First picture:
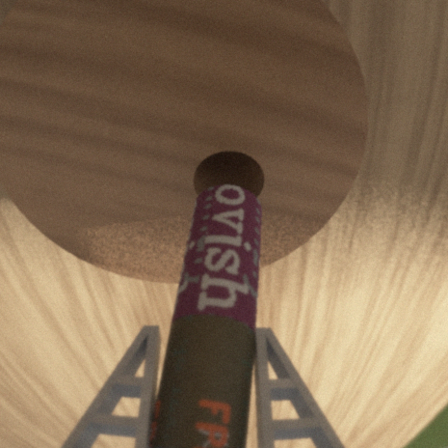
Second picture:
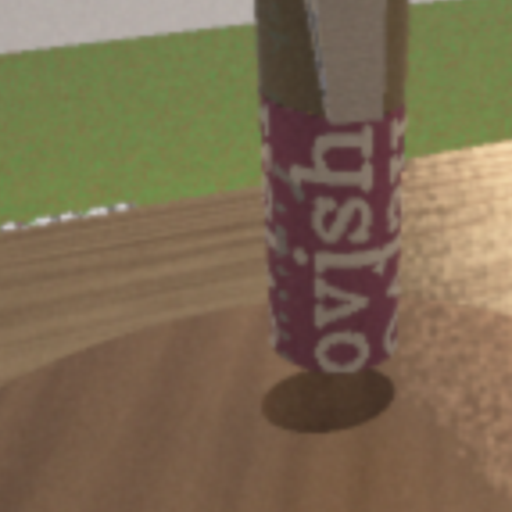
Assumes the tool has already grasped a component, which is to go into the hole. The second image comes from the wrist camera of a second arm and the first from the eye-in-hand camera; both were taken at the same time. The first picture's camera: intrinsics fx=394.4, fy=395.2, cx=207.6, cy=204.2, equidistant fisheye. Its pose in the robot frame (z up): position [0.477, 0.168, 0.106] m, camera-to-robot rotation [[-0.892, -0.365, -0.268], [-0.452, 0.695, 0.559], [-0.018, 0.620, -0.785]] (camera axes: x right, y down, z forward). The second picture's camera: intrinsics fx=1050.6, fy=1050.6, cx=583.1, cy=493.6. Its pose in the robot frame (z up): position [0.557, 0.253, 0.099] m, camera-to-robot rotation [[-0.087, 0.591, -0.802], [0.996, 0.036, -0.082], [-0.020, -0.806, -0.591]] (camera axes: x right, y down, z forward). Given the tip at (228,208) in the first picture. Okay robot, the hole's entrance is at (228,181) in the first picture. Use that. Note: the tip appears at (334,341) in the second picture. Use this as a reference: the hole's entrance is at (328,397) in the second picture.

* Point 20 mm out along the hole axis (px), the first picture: (231,244)
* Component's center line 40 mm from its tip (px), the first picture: (204,397)
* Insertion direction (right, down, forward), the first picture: [0.02, -0.62, 0.78]
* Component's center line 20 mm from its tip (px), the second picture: (333,177)
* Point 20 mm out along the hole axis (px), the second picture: (298,239)
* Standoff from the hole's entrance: 7.2 mm
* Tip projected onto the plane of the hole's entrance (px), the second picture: (344,395)
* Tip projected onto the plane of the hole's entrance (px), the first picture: (227,188)

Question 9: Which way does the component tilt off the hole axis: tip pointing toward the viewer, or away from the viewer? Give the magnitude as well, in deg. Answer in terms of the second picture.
Away, 5 deg

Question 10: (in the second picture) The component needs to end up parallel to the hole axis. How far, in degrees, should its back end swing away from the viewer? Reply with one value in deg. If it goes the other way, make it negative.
5

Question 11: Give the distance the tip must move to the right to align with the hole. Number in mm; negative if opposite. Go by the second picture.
-1.8

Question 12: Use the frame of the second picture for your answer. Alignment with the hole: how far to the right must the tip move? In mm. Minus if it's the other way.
-1.8

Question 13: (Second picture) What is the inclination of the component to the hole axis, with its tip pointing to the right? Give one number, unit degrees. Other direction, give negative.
-8

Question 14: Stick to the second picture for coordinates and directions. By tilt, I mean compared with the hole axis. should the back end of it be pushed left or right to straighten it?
left
